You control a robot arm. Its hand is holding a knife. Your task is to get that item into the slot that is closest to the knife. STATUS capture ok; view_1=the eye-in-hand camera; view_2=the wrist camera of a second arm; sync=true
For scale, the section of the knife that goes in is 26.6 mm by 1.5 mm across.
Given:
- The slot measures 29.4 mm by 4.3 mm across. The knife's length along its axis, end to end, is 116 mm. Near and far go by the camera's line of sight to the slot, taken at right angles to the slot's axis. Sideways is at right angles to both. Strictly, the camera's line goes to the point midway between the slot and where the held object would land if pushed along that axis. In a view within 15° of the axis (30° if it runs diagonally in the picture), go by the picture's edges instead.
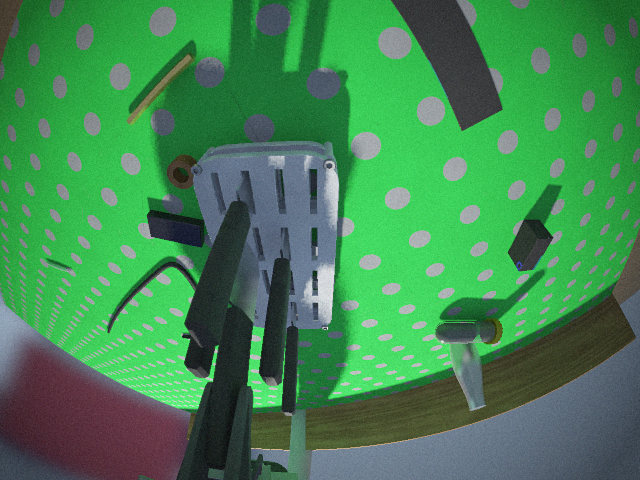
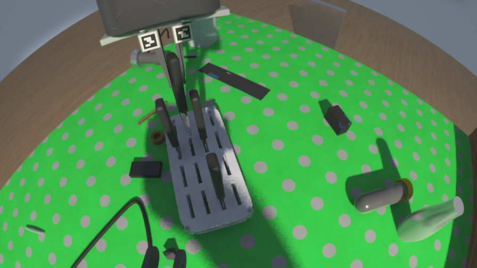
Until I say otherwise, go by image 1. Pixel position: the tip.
(251, 249)
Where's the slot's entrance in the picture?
(258, 245)
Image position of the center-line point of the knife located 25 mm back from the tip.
(245, 283)
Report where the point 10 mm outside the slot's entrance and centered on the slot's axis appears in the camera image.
(255, 256)
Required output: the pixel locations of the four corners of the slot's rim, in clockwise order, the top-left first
(251, 228), (258, 228), (264, 260), (258, 260)
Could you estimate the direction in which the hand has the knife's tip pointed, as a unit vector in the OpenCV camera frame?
[-0.05, -0.67, 0.74]
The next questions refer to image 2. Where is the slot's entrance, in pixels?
(191, 146)
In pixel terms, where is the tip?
(187, 132)
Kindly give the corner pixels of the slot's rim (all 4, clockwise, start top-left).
(188, 138), (191, 137), (195, 155), (192, 156)
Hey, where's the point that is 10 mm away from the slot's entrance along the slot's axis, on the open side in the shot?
(190, 142)
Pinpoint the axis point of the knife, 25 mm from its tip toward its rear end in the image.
(184, 119)
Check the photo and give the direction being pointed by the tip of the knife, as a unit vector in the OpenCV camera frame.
[-0.05, 0.59, 0.80]
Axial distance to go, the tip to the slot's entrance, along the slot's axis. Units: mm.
16 mm
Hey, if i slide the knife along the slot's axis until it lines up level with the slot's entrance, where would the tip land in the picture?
(190, 139)
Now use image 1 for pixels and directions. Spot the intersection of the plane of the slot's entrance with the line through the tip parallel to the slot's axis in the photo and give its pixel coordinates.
(256, 231)
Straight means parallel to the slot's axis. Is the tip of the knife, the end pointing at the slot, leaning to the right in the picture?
No
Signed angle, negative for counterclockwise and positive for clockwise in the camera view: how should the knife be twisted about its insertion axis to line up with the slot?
14.3°
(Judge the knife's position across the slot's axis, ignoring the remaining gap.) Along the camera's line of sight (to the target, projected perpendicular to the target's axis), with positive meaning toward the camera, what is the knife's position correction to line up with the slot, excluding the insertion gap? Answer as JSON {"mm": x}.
{"mm": -11}
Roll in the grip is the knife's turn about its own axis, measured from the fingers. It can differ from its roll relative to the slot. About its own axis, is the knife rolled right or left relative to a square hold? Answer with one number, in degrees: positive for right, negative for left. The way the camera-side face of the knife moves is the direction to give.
-14.3
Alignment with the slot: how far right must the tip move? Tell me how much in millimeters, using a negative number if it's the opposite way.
4
